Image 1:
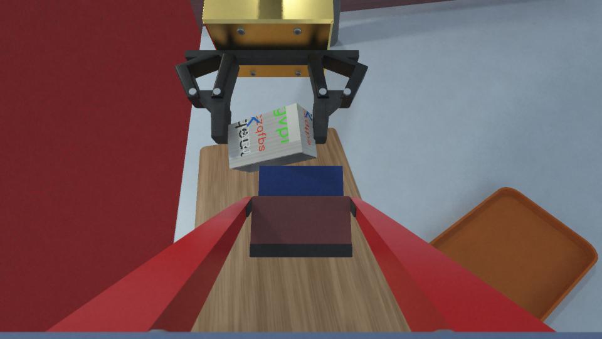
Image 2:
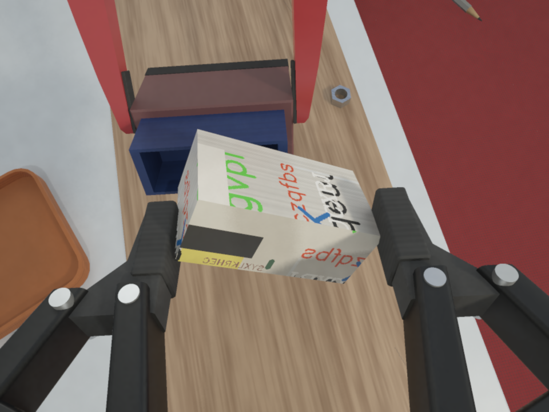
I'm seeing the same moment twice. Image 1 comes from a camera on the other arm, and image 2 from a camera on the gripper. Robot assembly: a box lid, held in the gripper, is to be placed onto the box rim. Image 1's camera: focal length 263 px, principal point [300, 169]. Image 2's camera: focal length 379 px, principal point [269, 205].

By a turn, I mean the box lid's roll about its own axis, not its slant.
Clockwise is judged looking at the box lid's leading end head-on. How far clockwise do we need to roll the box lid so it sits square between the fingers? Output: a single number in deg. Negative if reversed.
+26
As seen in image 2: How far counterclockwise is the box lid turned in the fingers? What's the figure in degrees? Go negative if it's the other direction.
-26
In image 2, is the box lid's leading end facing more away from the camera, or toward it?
away
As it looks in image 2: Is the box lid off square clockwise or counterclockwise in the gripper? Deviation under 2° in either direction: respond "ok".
clockwise
